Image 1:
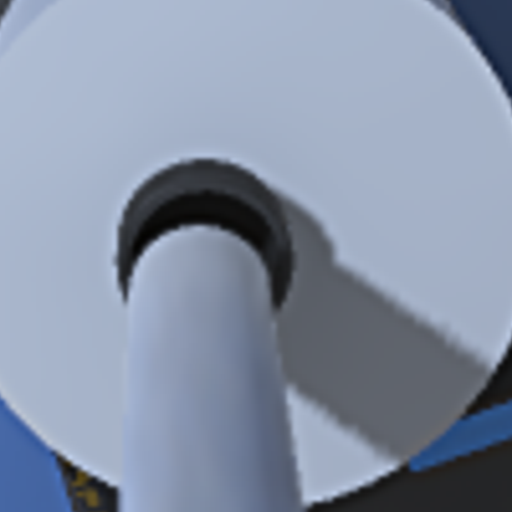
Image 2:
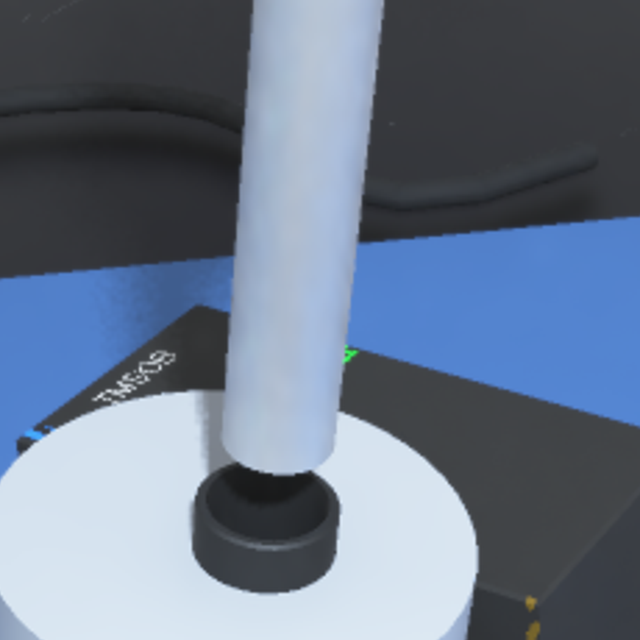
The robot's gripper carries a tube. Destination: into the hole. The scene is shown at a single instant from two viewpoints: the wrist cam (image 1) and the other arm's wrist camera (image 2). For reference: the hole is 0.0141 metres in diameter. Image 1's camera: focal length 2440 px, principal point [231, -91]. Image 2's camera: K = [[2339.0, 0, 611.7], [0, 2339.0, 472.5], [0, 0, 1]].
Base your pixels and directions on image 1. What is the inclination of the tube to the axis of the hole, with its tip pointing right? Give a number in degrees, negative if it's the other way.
0
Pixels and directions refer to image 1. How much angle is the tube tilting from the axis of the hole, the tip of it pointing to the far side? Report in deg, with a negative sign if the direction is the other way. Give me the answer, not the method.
0
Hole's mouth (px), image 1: [205, 264]
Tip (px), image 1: [199, 294]
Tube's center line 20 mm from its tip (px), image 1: [203, 368]
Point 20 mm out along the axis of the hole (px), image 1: [209, 331]
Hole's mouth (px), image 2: [268, 501]
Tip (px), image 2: [278, 439]
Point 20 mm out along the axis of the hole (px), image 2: [281, 358]
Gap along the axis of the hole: 9 mm
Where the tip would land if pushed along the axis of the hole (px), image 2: [272, 504]
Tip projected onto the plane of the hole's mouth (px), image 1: [197, 264]
